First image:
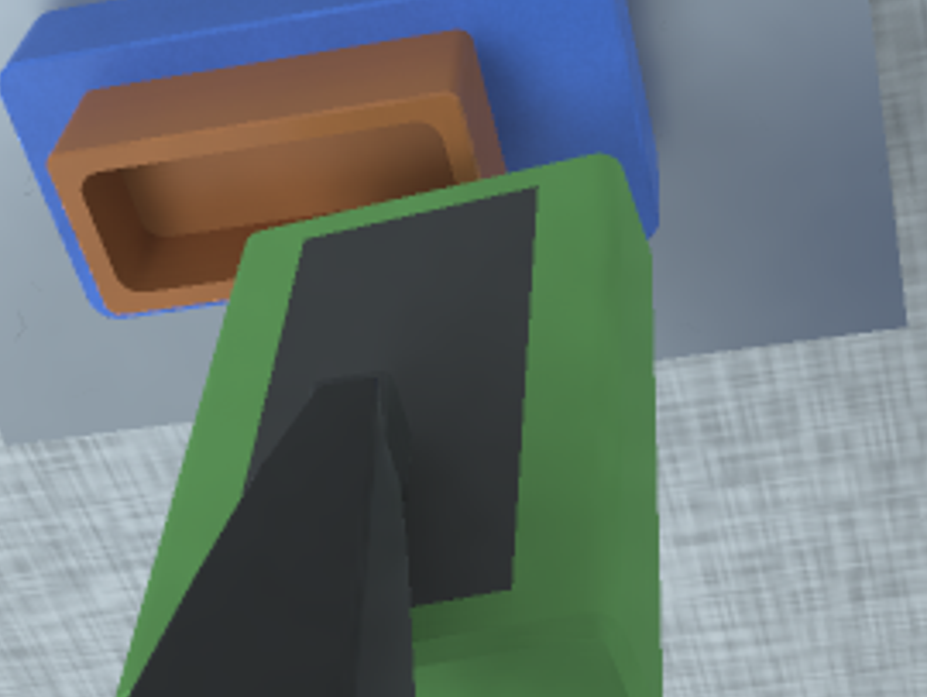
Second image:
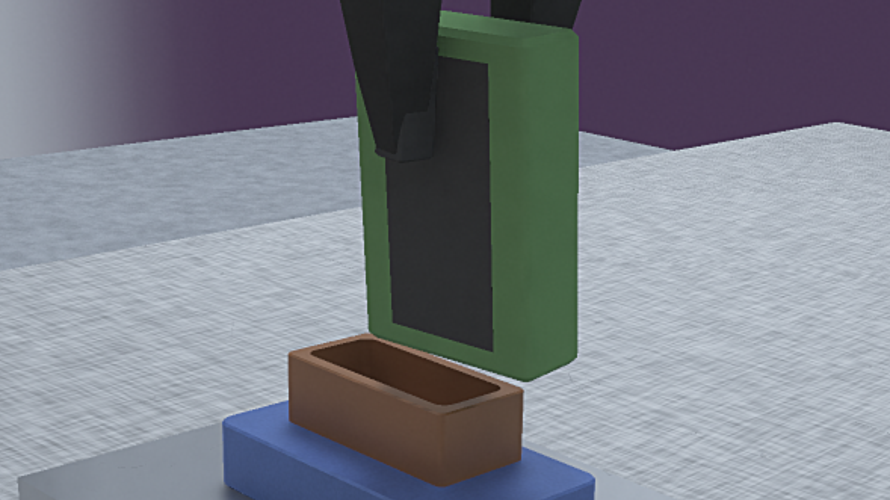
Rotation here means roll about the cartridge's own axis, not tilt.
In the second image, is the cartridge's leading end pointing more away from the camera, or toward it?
away

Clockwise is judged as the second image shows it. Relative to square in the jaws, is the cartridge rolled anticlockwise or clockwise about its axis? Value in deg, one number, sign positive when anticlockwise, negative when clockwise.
5

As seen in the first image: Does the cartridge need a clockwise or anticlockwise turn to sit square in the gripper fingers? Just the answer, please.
clockwise

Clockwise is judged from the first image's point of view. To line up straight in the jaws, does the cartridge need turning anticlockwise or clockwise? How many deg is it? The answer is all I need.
5° clockwise
